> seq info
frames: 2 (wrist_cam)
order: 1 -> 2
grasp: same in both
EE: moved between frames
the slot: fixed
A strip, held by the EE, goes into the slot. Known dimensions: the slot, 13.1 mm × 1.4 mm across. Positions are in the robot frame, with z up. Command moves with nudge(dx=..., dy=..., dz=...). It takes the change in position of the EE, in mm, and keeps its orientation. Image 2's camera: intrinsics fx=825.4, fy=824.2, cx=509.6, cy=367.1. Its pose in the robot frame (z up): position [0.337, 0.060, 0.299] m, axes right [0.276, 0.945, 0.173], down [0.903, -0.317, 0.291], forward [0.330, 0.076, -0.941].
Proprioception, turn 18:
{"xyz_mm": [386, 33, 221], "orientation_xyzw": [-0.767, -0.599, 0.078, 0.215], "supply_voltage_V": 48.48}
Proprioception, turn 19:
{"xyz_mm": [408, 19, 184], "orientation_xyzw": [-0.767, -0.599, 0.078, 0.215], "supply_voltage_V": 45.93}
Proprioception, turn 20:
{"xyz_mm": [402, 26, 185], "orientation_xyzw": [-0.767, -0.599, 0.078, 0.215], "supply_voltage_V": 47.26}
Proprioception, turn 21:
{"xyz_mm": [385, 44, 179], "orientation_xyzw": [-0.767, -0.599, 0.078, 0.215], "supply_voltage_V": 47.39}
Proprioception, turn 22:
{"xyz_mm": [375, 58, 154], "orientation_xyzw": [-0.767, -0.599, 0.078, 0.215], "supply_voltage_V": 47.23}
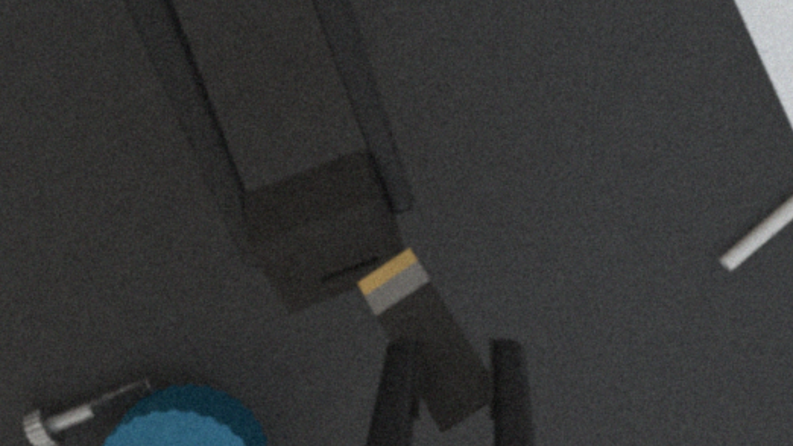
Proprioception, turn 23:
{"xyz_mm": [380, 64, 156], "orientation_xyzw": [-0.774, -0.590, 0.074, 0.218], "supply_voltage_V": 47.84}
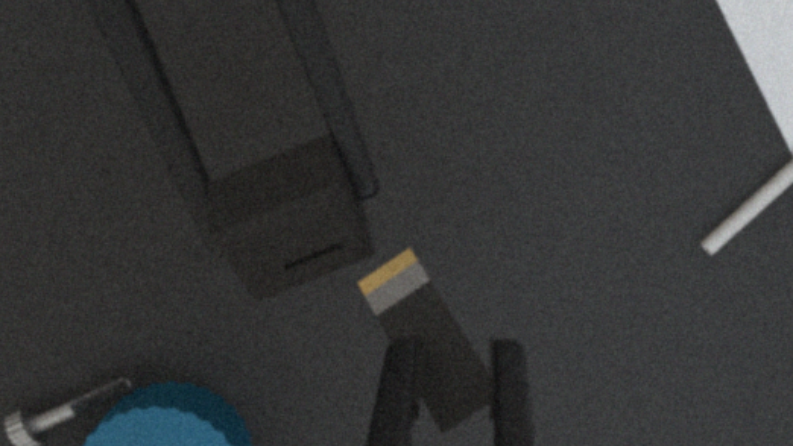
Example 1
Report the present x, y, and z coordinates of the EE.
[380, 64, 156]
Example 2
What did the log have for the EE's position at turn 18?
[386, 33, 221]
